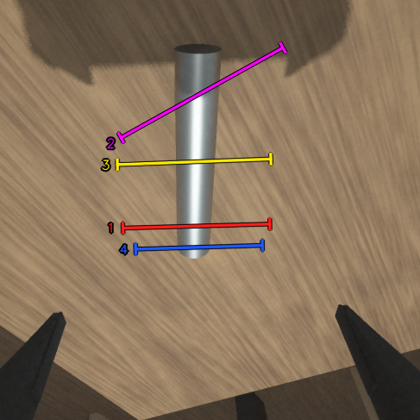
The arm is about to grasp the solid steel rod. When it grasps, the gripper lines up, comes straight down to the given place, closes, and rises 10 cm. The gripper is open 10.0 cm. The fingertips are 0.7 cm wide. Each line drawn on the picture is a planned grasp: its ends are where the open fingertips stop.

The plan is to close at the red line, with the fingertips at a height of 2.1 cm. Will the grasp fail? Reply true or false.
true
